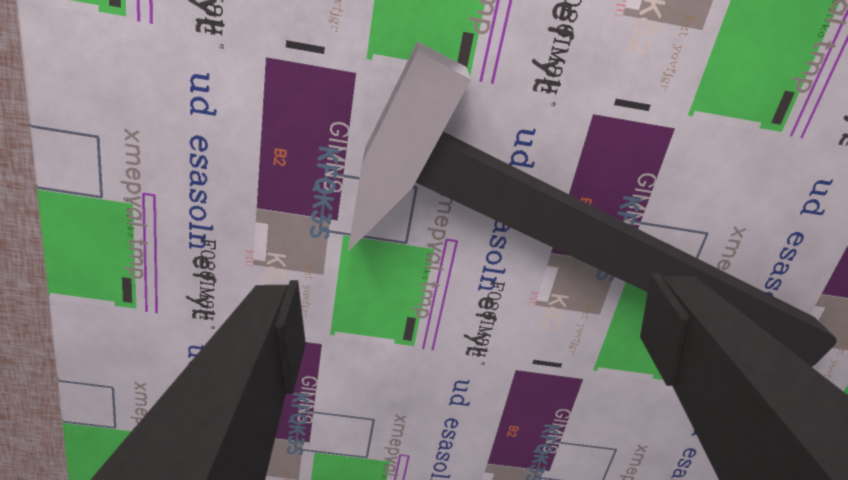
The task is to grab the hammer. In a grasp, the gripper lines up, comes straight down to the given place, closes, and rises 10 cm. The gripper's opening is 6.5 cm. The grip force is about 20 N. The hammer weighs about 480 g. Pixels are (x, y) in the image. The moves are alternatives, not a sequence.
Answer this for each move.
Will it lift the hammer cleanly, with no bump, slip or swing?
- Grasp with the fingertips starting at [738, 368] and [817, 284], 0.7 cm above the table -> No.
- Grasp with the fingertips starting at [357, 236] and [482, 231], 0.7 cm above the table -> No.
